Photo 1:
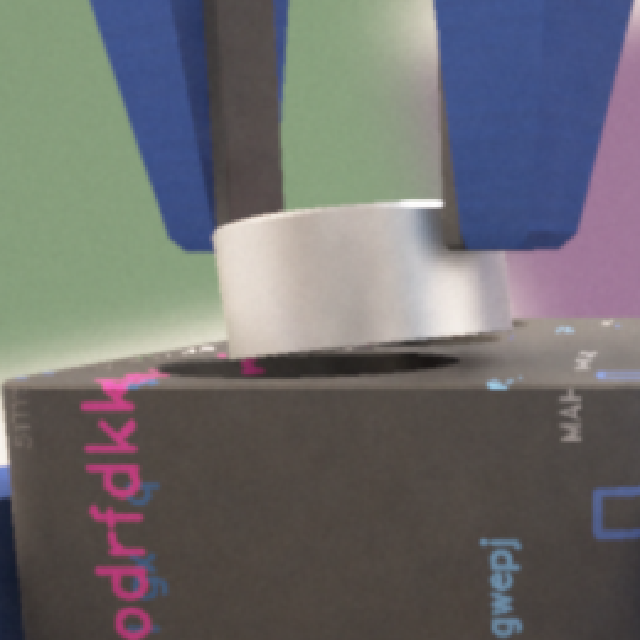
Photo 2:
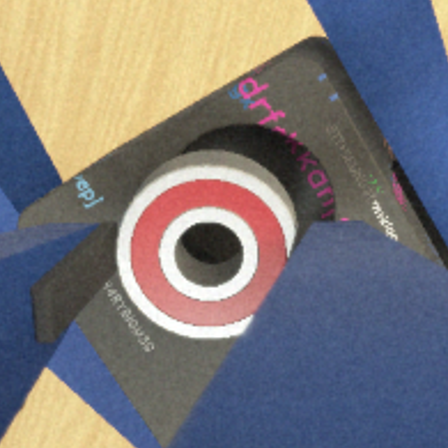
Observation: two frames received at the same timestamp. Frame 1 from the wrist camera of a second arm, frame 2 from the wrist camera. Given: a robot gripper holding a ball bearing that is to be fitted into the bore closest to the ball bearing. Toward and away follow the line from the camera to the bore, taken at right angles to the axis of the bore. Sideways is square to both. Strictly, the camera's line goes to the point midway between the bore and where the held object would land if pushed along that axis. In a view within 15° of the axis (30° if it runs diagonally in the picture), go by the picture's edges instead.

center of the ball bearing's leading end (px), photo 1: [376, 344]
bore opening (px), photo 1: [313, 362]
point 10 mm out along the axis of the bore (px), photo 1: [308, 255]
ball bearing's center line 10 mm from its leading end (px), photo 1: [362, 238]
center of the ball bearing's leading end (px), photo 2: [213, 233]
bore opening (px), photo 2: [247, 211]
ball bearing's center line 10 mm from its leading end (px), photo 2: [209, 252]
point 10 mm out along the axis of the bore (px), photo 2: [238, 228]
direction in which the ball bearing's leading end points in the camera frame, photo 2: [-0.12, -0.26, 0.96]
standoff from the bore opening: 1.7 mm
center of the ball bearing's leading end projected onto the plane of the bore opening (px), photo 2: [214, 230]
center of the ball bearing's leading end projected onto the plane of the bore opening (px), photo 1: [377, 362]
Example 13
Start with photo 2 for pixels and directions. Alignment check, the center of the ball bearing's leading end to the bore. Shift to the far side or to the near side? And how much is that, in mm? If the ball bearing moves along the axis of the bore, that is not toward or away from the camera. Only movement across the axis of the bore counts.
near side, 5.3 mm
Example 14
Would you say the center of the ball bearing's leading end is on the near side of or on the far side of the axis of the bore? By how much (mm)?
far side, 5.3 mm
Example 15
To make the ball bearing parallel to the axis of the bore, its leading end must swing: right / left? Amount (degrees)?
right, 5.9°
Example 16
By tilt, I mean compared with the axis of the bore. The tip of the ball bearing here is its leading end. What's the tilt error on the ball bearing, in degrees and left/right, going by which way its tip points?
5.9° left
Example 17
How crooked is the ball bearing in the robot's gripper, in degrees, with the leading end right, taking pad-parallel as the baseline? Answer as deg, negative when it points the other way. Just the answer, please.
-7.0
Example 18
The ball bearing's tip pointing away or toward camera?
away
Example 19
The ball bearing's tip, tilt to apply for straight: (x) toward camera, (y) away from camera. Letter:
x
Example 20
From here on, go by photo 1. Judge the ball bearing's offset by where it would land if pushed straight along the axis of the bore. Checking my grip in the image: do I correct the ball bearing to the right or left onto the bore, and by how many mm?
Left, 5.8 mm
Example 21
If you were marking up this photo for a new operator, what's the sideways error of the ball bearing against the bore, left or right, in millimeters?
Right, 5.8 mm
